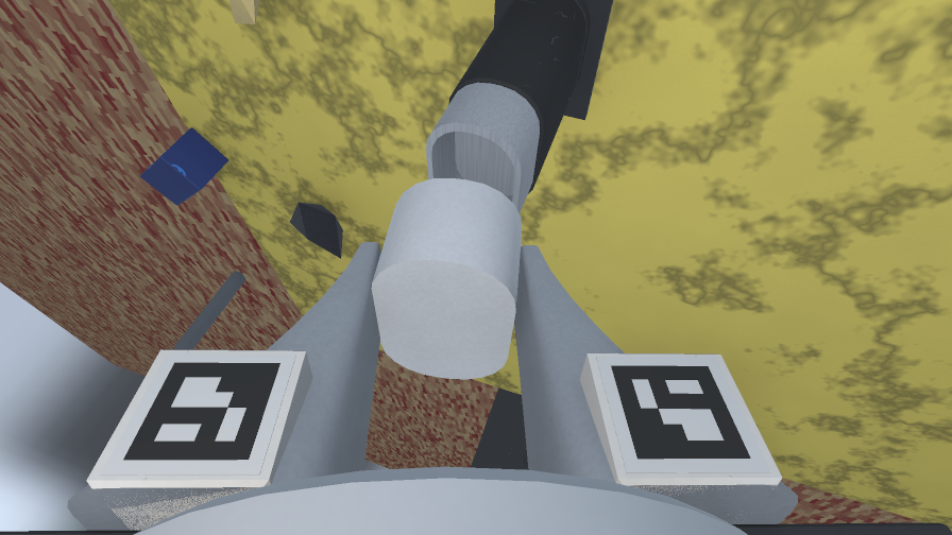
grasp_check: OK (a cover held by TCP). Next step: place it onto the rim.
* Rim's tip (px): (472, 187)
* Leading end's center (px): (457, 249)
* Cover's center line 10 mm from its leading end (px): (451, 287)
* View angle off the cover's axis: 49 degrees
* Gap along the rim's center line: 20 mm
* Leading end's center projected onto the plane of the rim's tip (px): (489, 184)
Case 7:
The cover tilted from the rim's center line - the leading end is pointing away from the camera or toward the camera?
Away
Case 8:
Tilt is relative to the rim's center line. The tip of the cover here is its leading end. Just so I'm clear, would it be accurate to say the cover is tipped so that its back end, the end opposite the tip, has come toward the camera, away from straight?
Yes
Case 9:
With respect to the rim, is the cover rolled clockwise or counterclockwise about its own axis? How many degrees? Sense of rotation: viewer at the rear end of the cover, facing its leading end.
0 degrees
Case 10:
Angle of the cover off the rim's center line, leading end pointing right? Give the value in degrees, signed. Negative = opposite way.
-12
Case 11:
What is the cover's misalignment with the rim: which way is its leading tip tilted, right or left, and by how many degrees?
Left, 12 degrees
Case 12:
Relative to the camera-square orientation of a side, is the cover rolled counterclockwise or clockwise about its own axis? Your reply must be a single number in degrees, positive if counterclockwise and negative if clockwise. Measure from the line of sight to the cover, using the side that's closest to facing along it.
6
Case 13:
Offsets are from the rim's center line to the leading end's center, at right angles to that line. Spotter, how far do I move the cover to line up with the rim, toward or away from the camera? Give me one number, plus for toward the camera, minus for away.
-4 mm
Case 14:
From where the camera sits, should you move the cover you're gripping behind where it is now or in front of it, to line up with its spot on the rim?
Behind
